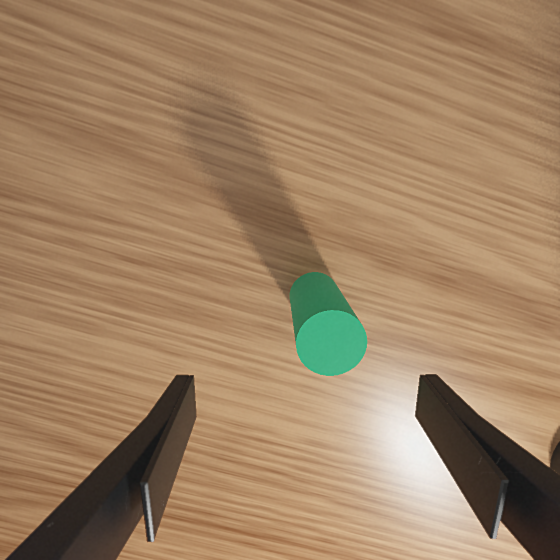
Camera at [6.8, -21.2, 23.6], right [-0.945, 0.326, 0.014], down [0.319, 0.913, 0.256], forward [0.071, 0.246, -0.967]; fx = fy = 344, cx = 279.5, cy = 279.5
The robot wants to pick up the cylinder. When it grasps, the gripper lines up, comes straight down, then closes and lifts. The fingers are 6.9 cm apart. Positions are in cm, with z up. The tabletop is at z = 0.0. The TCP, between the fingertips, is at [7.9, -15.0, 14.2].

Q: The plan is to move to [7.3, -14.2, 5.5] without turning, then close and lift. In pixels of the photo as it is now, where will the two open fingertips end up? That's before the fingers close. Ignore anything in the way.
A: [246, 314] and [369, 314]

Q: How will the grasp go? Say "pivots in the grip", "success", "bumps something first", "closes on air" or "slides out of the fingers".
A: success

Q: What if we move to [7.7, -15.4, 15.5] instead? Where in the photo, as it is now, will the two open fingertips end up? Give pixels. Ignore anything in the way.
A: [184, 409] and [437, 408]

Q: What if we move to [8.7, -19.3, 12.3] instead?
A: [136, 263] and [342, 264]
